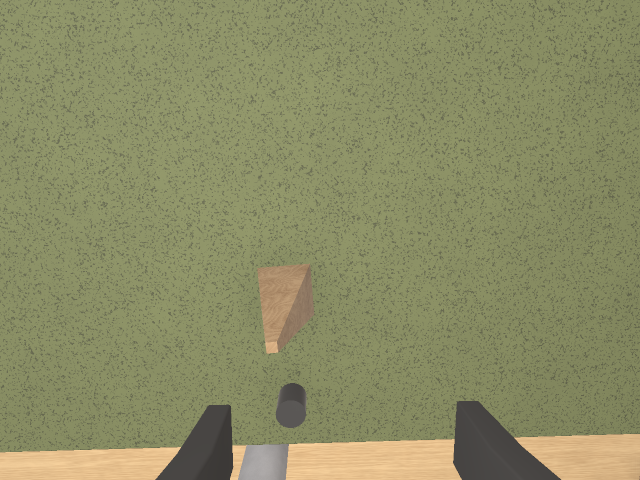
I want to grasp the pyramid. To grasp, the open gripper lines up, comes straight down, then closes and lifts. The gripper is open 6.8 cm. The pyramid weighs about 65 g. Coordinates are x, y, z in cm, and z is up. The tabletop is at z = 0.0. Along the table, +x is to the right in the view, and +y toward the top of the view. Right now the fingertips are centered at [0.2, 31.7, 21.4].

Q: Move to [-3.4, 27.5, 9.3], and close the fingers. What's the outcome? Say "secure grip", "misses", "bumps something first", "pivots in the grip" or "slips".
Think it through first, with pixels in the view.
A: Open fingertips: [223, 366] and [324, 365]
Their height above the table: 9.3 cm
Way in: clear.
Between the pads: nothing. They close 0.5 cm to the side of it.
Answer: misses
